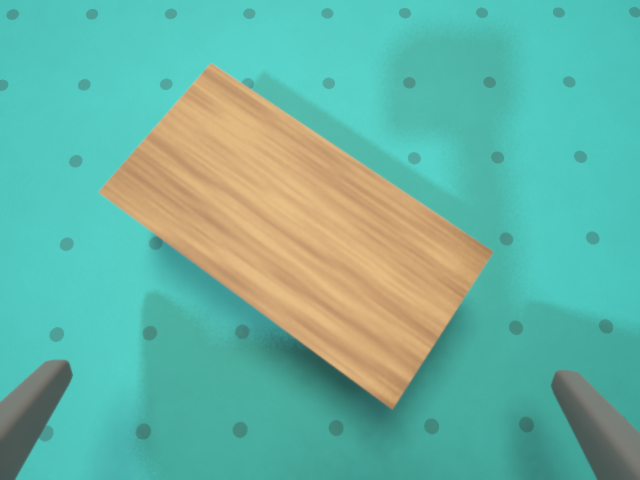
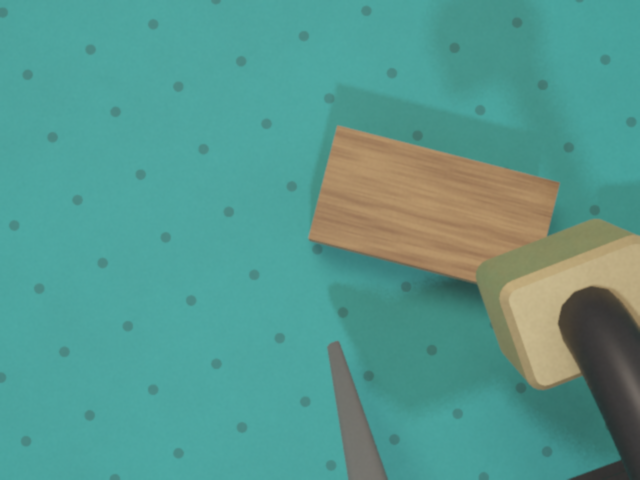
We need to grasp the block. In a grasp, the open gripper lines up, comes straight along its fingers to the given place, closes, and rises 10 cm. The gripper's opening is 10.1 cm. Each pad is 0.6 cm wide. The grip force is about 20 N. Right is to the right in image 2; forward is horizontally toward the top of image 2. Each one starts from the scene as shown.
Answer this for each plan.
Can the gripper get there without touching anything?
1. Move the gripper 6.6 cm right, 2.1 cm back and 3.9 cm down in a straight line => No
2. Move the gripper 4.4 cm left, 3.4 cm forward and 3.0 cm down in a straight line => No
